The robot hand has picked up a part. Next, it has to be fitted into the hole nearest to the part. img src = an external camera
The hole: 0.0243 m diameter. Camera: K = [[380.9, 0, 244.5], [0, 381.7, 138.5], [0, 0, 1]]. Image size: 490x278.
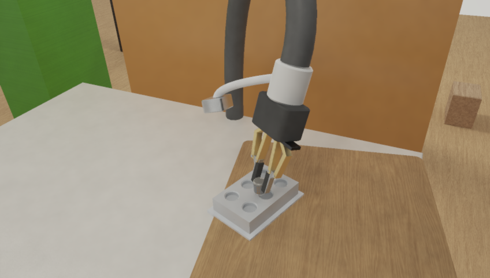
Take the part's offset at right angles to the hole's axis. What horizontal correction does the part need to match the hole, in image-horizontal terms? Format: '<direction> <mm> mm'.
right 10.2 mm
